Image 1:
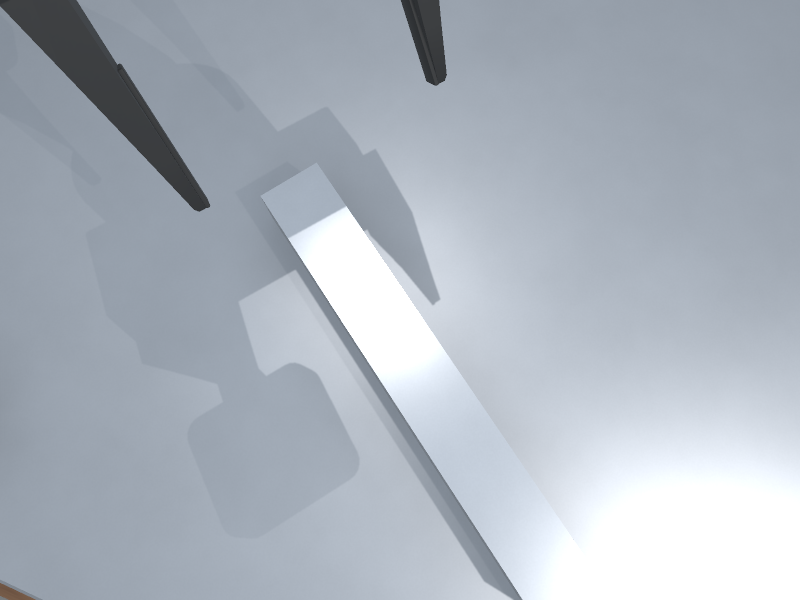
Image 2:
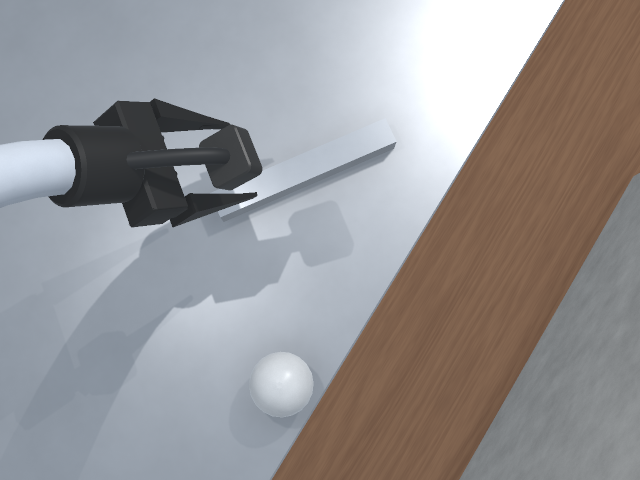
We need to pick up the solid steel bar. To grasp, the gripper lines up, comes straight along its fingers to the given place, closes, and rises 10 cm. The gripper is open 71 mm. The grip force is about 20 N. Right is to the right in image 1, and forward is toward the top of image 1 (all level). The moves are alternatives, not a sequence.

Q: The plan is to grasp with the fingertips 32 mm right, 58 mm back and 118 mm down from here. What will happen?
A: It's held firmly, and lifts cleanly.

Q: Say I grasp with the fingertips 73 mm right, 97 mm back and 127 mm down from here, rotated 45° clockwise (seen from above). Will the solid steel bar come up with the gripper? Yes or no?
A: No

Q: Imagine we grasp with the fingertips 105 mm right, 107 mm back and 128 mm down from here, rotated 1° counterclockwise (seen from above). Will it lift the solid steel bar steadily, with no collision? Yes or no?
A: No
